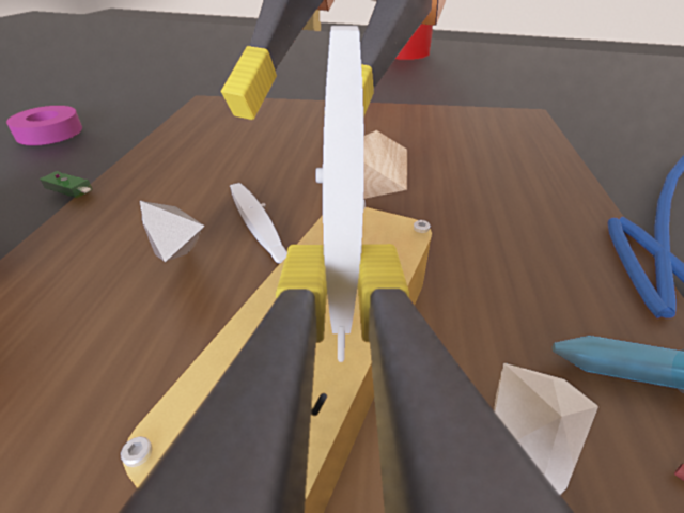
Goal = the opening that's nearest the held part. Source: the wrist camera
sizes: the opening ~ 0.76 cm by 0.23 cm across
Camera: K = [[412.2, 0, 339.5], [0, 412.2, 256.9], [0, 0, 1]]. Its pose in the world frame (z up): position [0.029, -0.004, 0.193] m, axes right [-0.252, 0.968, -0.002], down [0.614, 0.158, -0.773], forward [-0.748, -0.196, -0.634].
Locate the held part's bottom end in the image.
(341, 353)
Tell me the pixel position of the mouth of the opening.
(319, 404)
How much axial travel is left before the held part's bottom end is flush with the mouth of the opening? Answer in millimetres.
10.7 mm
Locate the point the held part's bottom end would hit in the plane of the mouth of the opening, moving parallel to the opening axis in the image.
(341, 376)
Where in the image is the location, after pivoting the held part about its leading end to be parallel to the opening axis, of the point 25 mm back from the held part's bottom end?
(340, 288)
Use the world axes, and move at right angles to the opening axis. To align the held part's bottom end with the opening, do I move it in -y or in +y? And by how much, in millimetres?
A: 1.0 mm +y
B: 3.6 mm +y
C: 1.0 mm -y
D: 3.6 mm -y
D
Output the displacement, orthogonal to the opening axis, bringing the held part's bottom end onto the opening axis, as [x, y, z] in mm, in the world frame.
[10.0, -3.6, 0.0]
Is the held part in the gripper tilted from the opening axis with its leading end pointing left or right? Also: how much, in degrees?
1° left
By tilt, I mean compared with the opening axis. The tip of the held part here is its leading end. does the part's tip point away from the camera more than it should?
no
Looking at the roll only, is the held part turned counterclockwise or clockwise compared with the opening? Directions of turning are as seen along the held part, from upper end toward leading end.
Counterclockwise
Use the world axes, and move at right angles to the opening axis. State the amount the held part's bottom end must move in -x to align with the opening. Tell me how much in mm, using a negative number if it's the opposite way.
-10.0
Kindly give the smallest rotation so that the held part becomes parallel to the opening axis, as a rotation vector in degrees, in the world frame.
[0, 4, 0]
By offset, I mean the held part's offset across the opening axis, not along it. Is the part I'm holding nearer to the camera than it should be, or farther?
It's farther than it should be.
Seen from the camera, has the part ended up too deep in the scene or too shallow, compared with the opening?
Too deep
